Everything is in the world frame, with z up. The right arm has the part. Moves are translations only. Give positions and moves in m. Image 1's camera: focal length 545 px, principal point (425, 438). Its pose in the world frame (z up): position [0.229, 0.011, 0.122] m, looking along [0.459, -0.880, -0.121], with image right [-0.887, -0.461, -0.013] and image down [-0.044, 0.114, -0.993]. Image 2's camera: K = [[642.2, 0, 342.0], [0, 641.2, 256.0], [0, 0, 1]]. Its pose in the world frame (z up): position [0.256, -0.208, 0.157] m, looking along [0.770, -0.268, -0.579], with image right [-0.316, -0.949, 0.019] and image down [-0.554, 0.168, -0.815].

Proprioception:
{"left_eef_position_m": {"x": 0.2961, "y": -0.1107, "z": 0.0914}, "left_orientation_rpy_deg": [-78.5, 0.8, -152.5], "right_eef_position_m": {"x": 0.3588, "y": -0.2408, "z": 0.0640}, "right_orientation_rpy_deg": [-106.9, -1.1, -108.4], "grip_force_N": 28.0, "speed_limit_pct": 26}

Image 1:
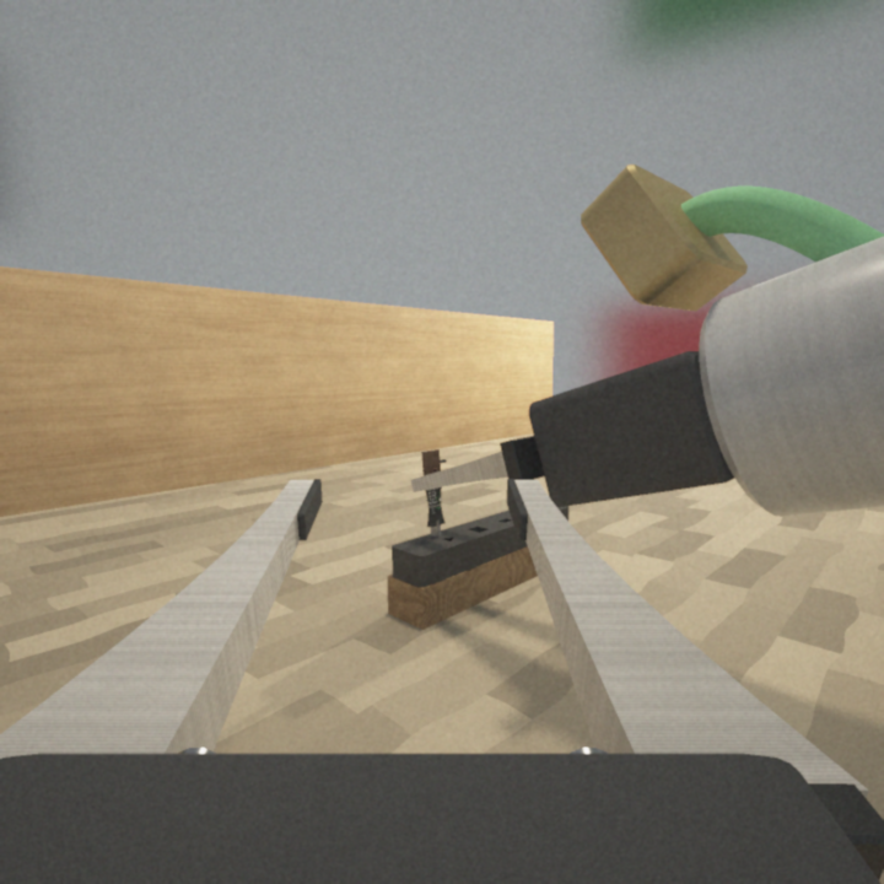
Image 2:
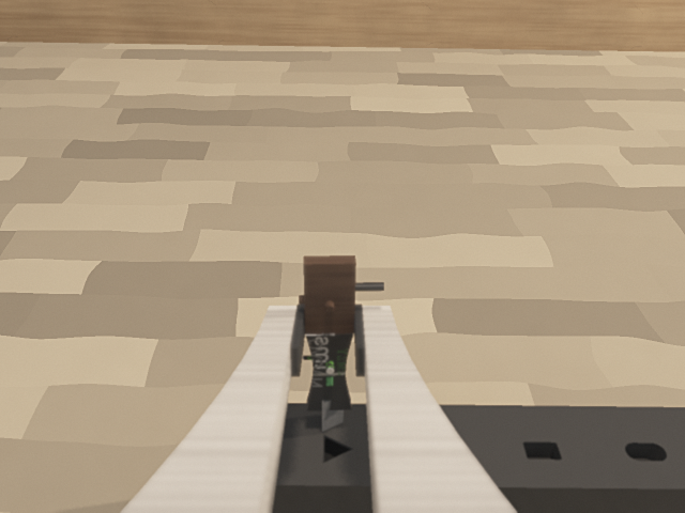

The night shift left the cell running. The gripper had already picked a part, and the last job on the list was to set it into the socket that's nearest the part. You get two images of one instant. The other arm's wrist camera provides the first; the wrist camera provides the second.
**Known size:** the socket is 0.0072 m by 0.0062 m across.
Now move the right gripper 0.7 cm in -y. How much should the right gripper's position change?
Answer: {"x": 0.0000, "y": -0.0070, "z": 0.0000}
